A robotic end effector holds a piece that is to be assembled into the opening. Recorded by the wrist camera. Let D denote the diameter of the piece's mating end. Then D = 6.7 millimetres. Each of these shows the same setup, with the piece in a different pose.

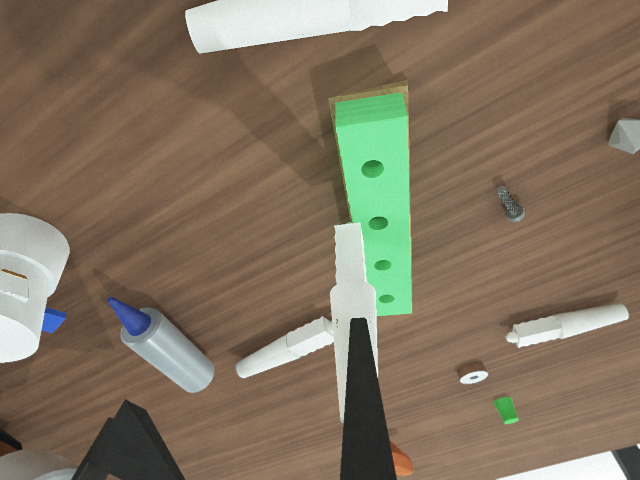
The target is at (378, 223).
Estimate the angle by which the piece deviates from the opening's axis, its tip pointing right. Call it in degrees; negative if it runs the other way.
0
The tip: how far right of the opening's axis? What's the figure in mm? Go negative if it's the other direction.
-11.3
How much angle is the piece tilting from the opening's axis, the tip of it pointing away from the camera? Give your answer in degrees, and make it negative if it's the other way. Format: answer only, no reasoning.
0
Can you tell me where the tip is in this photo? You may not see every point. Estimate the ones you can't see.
(349, 225)
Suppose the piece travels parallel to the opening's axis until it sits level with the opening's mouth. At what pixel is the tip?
(349, 224)
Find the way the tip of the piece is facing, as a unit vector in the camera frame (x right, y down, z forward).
[0.01, -0.75, 0.66]
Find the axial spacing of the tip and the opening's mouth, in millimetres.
0.2 mm

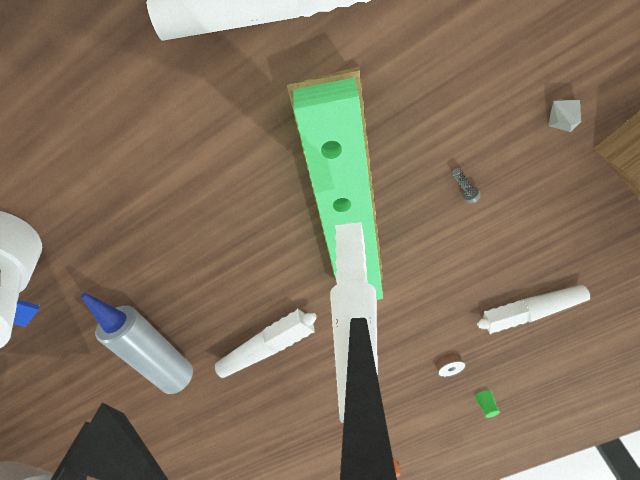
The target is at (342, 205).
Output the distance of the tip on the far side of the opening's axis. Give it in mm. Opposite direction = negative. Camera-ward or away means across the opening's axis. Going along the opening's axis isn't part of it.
0.4
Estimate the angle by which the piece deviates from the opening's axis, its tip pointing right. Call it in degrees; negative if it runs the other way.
4
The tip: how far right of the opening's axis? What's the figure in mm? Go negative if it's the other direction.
2.1
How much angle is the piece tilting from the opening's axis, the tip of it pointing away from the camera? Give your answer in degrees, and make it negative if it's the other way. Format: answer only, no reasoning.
-3
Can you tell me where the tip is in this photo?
(349, 224)
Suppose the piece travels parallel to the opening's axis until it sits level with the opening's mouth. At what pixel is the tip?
(347, 205)
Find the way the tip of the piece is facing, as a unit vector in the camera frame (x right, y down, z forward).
[0.02, -0.75, 0.66]
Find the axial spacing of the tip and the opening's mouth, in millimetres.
11.7 mm

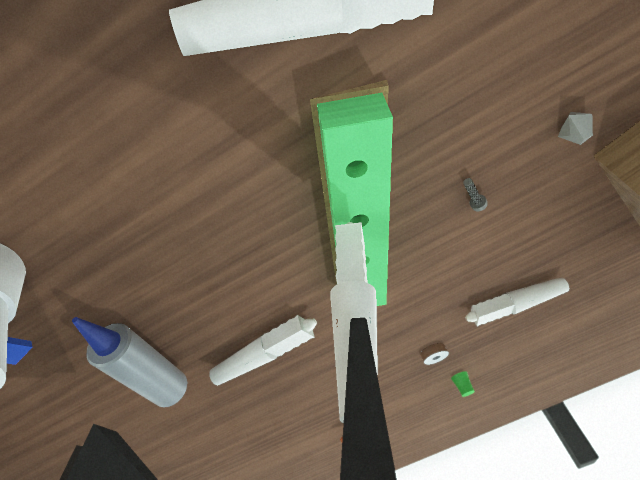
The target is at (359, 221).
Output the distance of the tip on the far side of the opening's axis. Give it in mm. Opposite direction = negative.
-1.2
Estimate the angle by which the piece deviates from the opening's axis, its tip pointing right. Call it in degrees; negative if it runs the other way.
8
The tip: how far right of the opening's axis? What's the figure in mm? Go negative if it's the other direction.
-3.9
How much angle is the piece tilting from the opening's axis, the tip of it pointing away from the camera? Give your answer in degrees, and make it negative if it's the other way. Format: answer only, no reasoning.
3
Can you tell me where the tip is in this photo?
(349, 224)
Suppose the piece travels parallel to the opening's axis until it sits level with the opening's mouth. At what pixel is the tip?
(349, 221)
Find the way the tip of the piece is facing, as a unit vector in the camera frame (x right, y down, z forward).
[0.02, -0.75, 0.66]
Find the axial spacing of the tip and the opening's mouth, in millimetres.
1.6 mm

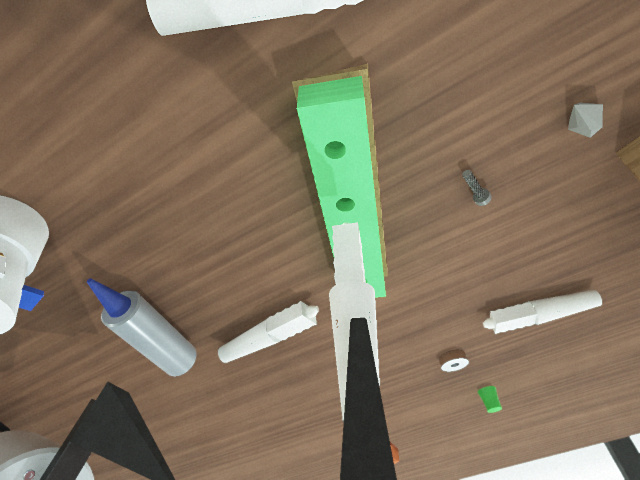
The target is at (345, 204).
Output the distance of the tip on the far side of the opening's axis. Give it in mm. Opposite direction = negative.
1.8
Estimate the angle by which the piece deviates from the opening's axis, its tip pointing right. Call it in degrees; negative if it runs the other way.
-2
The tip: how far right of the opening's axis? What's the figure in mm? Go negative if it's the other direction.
0.1
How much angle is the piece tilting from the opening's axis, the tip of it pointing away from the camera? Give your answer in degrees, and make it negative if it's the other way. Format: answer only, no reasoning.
0
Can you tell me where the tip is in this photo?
(346, 225)
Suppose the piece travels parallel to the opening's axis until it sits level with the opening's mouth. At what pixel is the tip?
(345, 208)
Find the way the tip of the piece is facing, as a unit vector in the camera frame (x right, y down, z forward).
[-0.01, -0.75, 0.66]
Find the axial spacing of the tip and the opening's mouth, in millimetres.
9.5 mm

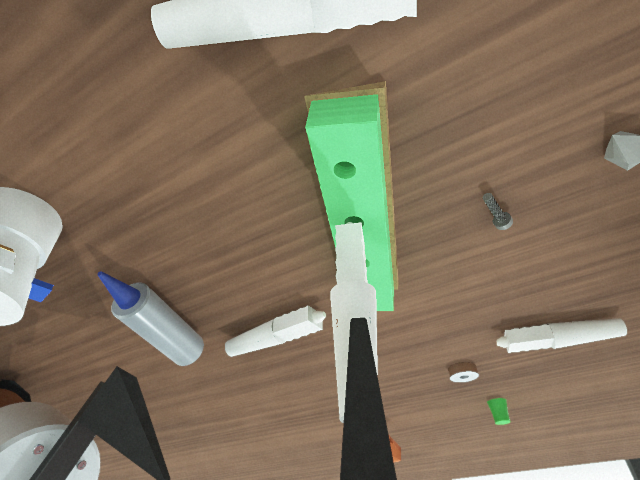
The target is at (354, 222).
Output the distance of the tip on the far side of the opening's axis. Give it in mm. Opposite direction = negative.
1.0
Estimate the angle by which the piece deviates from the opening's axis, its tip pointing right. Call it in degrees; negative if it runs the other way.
-6
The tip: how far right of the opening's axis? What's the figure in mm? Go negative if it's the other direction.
-1.5
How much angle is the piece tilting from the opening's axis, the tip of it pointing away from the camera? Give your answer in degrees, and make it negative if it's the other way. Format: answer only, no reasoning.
3
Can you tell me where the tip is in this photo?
(349, 224)
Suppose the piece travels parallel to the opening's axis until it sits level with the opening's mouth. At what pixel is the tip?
(349, 224)
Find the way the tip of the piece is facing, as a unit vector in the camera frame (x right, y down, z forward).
[0.02, -0.75, 0.66]
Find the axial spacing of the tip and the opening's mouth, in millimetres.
0.3 mm

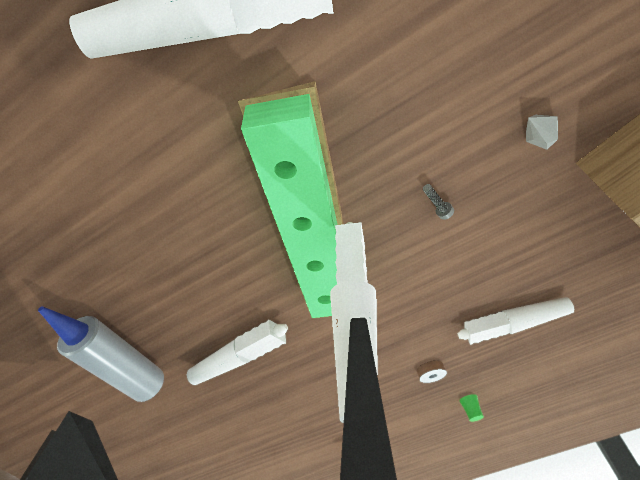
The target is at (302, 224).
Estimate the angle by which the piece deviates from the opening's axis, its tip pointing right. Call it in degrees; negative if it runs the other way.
2
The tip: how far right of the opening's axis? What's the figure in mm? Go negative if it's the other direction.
18.5
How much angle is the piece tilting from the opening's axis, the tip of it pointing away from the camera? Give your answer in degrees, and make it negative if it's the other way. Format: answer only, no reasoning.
-1
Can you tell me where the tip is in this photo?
(349, 224)
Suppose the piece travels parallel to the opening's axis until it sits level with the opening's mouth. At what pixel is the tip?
(349, 222)
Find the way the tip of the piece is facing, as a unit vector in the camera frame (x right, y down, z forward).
[0.02, -0.75, 0.66]
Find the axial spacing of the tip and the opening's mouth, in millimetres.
1.1 mm

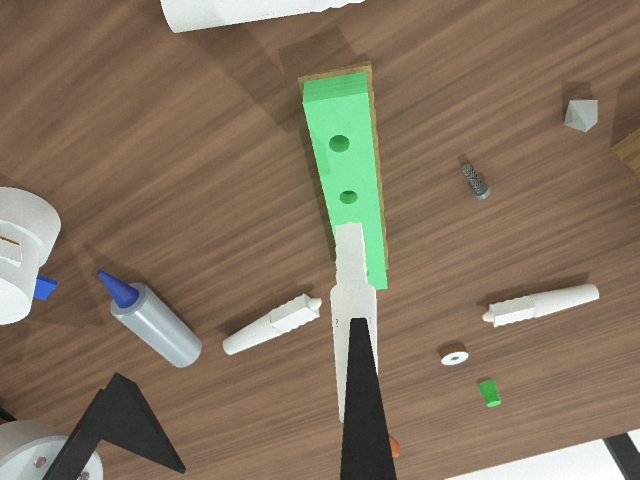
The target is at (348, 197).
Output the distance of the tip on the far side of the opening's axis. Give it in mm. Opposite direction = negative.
0.0
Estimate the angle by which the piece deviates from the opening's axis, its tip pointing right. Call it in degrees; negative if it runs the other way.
0
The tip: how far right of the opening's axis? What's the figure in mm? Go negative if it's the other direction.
0.0
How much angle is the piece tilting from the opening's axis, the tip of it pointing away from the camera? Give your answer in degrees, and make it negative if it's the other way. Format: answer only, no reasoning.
0
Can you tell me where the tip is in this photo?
(349, 224)
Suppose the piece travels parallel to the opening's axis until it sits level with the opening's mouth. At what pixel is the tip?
(348, 197)
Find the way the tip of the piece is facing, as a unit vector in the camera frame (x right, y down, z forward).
[0.02, -0.75, 0.66]
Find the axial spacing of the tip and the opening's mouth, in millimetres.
15.6 mm

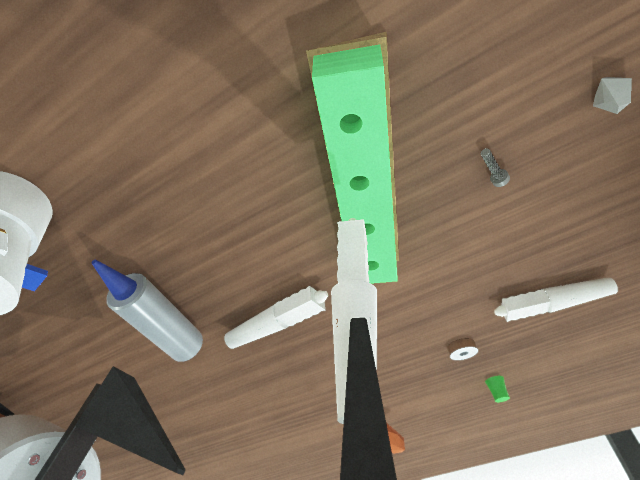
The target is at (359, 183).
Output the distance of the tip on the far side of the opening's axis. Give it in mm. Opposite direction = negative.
8.5
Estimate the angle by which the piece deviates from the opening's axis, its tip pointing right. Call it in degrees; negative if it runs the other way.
1
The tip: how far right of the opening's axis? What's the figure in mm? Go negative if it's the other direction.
-3.3
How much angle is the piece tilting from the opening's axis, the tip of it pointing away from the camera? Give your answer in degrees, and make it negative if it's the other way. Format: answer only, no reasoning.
-2
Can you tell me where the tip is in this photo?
(352, 220)
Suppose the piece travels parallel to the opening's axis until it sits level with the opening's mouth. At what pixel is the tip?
(351, 199)
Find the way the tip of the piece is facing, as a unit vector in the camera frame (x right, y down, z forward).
[0.04, -0.78, 0.62]
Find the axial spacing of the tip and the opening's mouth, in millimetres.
11.4 mm
